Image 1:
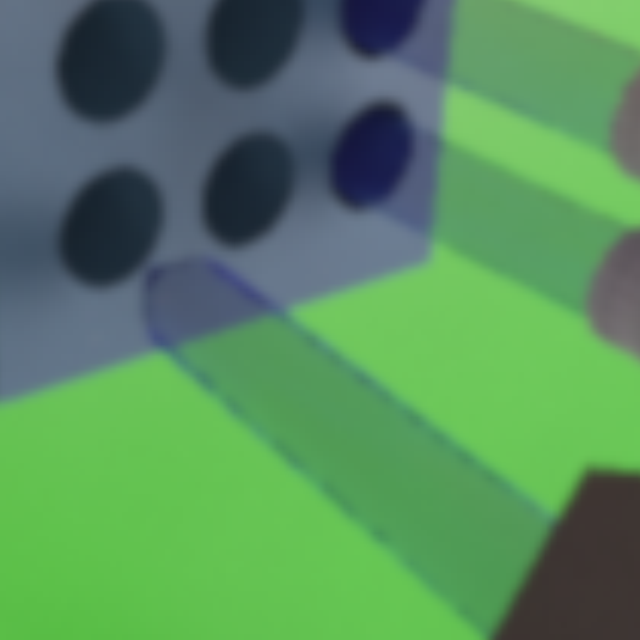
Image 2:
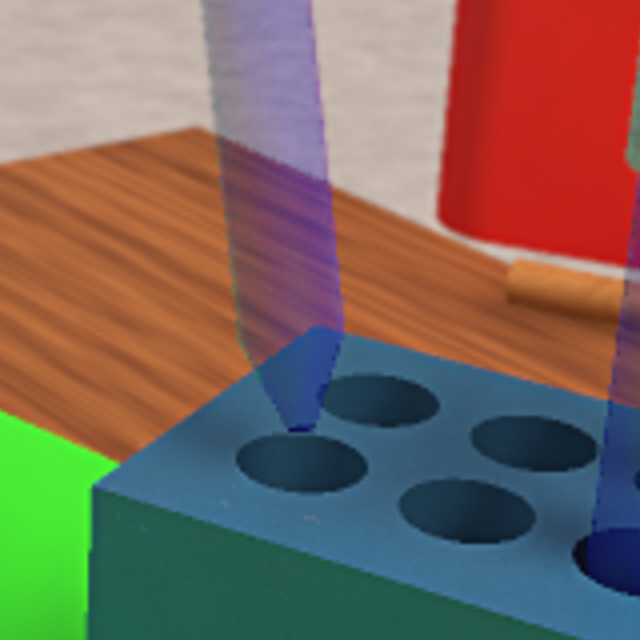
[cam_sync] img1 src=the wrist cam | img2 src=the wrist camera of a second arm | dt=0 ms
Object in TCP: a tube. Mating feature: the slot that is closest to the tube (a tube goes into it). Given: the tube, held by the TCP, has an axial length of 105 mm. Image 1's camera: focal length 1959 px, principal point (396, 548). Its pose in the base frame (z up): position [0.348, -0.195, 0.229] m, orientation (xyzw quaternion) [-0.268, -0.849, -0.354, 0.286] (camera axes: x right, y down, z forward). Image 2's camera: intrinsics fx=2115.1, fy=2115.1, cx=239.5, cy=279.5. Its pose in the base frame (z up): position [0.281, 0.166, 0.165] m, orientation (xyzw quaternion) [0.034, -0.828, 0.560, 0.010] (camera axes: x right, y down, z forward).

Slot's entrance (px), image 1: (112, 228)
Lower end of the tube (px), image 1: (156, 278)
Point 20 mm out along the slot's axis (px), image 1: (218, 291)
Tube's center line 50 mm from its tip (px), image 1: (356, 442)
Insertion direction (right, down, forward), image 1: [-0.68, -0.45, 0.59]
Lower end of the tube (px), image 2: (301, 429)
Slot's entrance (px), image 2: (302, 462)
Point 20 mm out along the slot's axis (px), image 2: (314, 302)
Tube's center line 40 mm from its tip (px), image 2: (263, 73)
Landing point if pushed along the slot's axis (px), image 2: (297, 480)
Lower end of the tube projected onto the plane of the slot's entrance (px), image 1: (123, 258)

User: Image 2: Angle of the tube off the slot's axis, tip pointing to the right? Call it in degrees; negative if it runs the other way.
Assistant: +10.0

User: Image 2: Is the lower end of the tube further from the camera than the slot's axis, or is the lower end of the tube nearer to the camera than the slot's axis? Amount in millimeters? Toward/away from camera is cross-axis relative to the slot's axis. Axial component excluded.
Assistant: Nearer, 4.5 mm

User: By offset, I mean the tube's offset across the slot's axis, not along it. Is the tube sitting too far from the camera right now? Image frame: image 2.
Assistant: No

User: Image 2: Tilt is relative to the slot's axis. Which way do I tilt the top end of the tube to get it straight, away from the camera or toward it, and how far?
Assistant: Toward the camera, 11.3 degrees

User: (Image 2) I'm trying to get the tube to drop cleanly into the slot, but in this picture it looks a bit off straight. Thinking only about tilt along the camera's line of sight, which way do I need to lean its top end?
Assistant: Toward the camera
